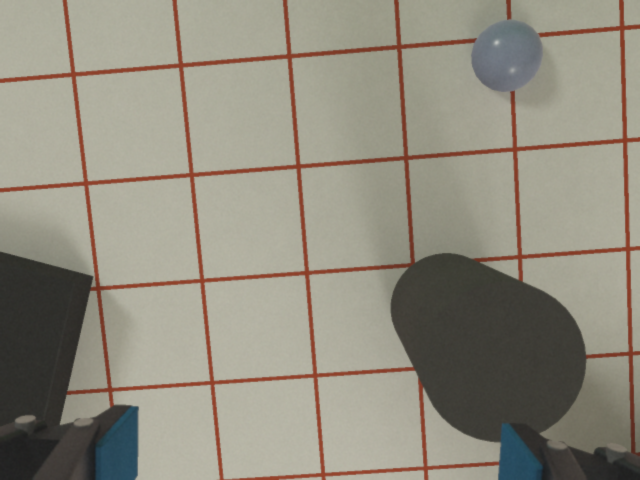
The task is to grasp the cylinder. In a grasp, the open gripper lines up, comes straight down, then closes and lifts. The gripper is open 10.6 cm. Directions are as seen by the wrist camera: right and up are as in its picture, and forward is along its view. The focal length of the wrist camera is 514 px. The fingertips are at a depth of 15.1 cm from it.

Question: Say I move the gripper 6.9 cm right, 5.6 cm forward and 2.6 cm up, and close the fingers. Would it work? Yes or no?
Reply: Yes

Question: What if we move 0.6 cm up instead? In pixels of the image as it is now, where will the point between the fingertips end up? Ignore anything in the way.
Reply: (318, 427)

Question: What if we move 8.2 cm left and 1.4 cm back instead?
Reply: (10, 470)
